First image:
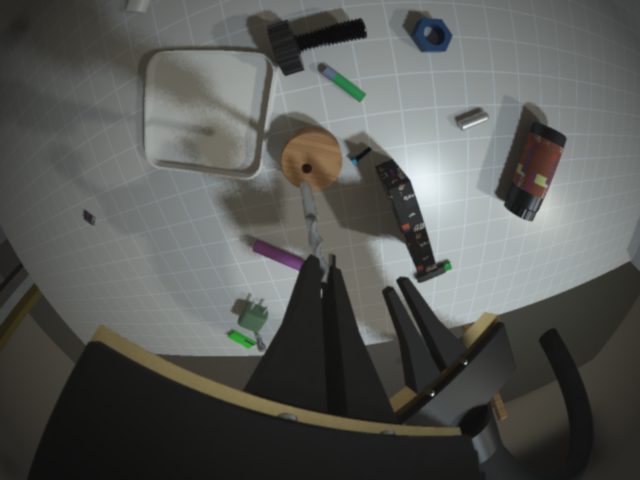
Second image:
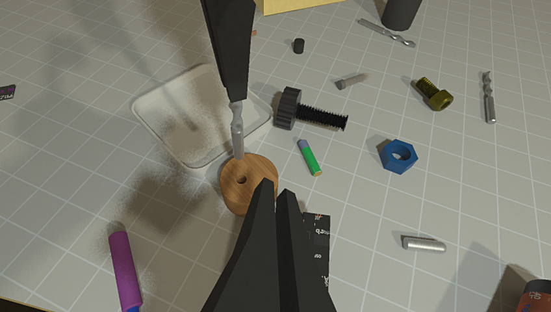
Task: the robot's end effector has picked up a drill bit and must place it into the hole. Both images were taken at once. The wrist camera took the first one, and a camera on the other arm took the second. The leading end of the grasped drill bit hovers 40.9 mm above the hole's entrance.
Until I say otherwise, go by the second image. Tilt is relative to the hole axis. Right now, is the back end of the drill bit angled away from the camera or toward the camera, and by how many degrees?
Toward the camera, 10 degrees

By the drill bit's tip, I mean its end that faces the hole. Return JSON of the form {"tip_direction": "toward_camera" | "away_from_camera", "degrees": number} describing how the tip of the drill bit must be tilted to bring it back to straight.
{"tip_direction": "toward_camera", "degrees": 10}
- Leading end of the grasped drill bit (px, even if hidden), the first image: [305, 185]
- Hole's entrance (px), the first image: [306, 168]
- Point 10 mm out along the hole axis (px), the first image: [305, 172]
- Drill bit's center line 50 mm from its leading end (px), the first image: [312, 224]
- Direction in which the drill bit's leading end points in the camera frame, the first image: [-0.14, -0.61, 0.78]
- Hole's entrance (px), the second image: [241, 179]
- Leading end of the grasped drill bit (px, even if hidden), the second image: [238, 155]
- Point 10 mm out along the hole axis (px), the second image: [240, 173]
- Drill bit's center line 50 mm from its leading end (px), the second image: [236, 123]
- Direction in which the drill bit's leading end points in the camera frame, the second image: [-0.09, 0.41, 0.91]
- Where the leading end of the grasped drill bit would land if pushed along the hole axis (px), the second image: [242, 180]
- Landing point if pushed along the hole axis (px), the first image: [308, 168]
